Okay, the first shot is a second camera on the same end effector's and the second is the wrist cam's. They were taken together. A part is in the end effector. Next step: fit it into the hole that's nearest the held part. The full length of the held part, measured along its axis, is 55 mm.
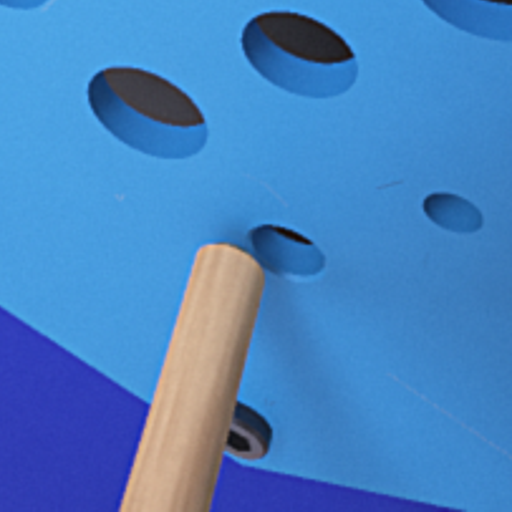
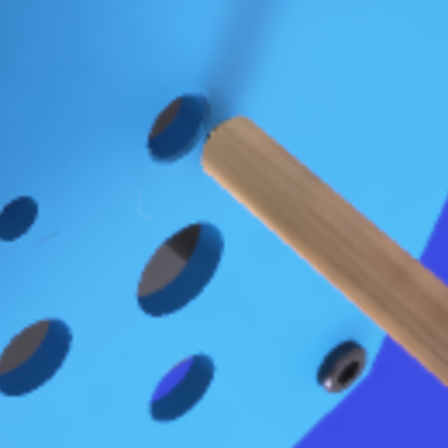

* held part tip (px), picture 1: [233, 259]
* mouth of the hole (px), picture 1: [286, 254]
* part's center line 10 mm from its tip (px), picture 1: [199, 381]
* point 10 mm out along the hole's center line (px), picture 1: [253, 378]
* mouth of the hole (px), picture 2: [178, 128]
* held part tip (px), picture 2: [221, 140]
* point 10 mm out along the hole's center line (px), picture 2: [261, 195]
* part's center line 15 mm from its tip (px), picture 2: [341, 244]
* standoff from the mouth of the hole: 1.4 mm
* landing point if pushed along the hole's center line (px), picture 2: [210, 131]
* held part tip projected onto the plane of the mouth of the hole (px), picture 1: [237, 243]
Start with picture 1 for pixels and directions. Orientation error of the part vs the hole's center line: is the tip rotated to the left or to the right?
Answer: left
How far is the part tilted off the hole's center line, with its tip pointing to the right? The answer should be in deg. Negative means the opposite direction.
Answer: -2
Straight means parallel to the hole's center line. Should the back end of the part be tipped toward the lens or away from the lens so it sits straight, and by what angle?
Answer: Away from the lens, 2°
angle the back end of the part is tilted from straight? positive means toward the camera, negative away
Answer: +2°
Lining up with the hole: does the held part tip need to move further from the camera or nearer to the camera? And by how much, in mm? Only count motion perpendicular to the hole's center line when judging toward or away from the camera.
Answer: 1.4 mm nearer
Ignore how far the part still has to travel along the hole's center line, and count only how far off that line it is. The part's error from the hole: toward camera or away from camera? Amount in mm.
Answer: Away from camera, 1.4 mm.
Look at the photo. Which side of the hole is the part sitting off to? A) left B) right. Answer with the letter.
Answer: A
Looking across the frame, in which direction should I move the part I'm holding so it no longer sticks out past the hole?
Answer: To the right.
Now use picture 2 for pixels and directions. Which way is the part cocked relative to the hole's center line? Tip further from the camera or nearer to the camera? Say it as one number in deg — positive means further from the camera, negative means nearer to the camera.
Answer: 2
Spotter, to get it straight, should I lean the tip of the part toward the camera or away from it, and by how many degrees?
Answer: Toward the camera, 2°
